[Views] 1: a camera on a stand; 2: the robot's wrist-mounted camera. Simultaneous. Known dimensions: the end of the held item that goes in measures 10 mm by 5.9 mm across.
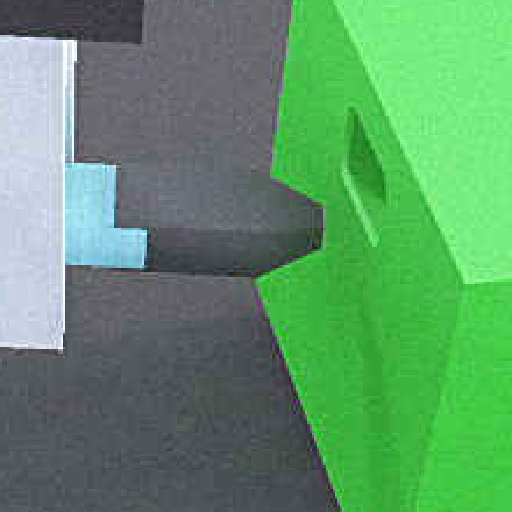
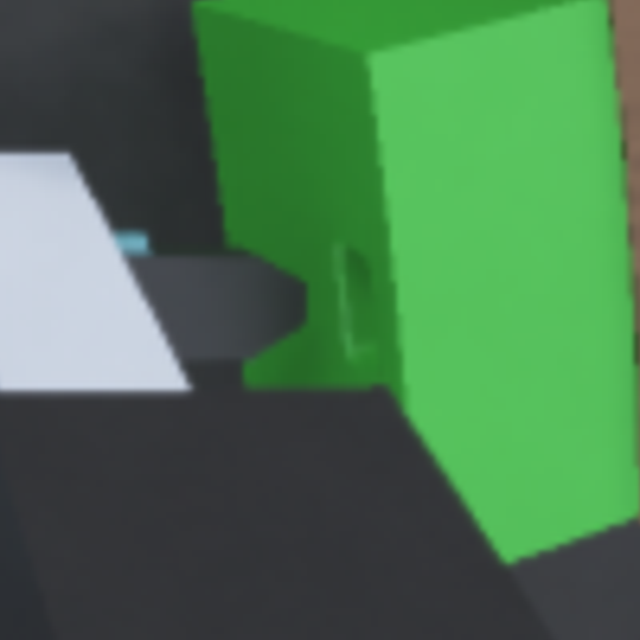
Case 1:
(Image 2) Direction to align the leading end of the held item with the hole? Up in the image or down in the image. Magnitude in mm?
down, 2.0 mm
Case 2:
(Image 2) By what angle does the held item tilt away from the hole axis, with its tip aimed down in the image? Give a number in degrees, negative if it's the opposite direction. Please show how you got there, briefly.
Tip at (302, 303)
10 mm back along its center line: (204, 303)
If it were straight, that would be at (205, 329)
The difference has a component of 24.9 px up in the image
At about 10.65 px/mm, that's 24.9 / 10.65 = 2.3 mm
Its back end leans asin(2.3 / 10) = 13° that way, so its tip points down in the image
So: +13
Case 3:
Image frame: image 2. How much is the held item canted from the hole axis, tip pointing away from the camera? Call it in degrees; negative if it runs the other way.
+4
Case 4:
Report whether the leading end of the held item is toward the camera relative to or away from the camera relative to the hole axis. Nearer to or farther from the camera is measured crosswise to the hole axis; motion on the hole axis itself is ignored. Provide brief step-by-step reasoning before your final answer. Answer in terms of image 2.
Image 2: tip at (302, 303), hole at (357, 310)
Image 1: tip at (322, 226), hole at (363, 176)
Let g be the gap along the axis, d the offset away from image 2's camera, and s the offset downward in image 2
s ≈ -2.0 mm
In image 2 it looks 4.9 mm out along the axis: 0.93 g + 0.36 d = 4.9
In image 1 it looks 4.3 mm across the axis (down is positive): 0.94 d + 0.33 s = 4.3
Solving: g = 3.2 mm, d = 5.3 mm
So: away
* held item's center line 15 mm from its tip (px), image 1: (162, 218)
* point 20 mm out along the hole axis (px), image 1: (152, 196)
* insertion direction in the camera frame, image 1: [0.97, -0.14, 0.22]
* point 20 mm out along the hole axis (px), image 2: (156, 364)
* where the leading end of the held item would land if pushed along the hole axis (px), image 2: (333, 294)
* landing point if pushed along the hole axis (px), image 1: (355, 223)
